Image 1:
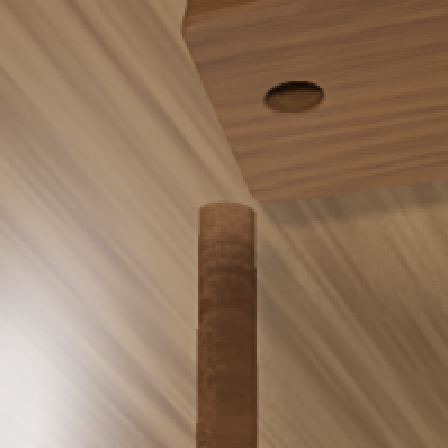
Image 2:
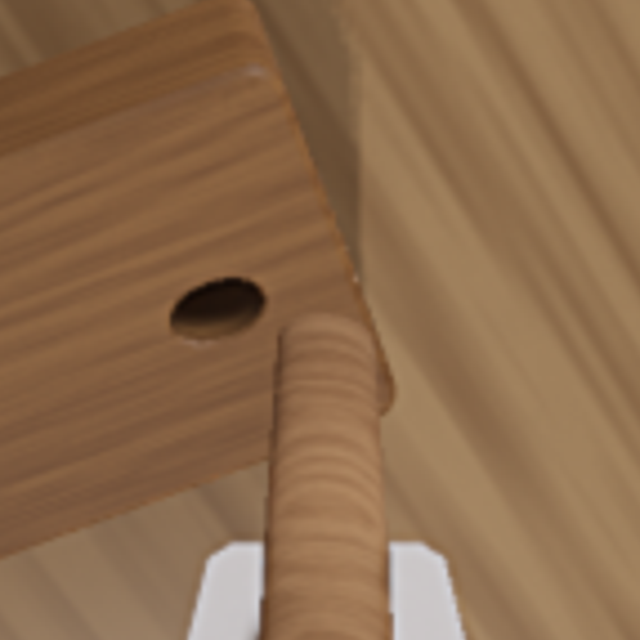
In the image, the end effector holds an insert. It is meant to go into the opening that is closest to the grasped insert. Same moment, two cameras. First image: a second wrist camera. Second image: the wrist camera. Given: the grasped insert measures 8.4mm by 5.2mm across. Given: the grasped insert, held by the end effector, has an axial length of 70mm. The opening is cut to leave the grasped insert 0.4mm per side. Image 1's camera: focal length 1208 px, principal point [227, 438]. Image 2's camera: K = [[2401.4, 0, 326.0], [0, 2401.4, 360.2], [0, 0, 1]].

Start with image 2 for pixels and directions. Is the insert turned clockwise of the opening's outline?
Yes.
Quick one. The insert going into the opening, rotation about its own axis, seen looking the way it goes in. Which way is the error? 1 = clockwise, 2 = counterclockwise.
1
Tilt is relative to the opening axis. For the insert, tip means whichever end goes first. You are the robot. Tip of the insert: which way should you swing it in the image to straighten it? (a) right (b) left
b
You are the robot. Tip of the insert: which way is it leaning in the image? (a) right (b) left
a
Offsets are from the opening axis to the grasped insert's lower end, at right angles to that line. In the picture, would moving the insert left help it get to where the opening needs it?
Yes
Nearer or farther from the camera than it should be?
nearer
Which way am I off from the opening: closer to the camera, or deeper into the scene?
Closer to the camera.
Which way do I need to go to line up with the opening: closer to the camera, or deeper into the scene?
Deeper into the scene.
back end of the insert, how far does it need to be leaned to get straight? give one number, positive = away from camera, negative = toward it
+10.3°
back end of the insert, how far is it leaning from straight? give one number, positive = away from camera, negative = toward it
-10.3°
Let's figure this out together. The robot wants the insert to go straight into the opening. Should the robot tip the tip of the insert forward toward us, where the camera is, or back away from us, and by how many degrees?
Forward toward us, 10.3 degrees.
